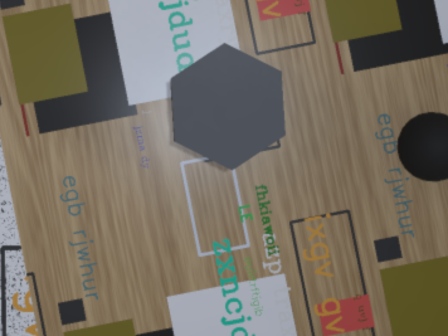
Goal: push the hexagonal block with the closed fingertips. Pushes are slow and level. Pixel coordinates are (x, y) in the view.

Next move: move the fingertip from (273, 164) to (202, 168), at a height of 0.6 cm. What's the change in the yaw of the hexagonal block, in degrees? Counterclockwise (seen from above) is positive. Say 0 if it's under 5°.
-20
